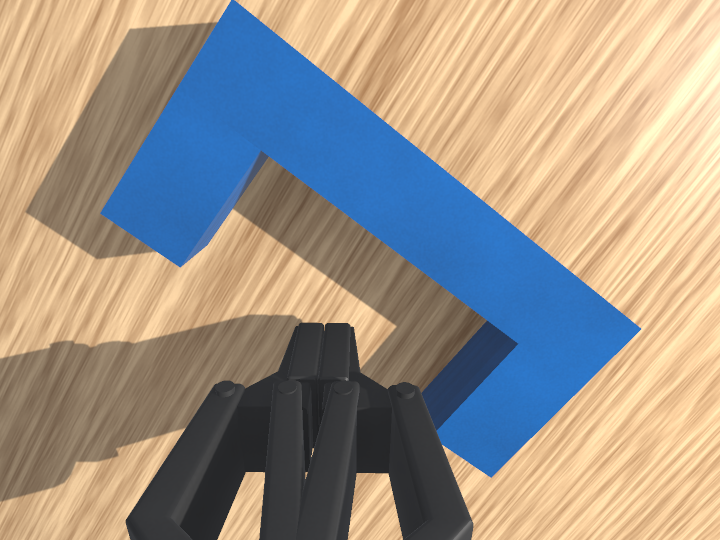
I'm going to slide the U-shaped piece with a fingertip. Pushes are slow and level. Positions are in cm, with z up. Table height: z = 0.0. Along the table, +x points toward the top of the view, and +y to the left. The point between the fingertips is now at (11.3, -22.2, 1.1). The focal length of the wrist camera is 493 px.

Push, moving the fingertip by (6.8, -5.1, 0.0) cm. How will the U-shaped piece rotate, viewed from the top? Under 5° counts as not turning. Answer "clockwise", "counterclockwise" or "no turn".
counterclockwise
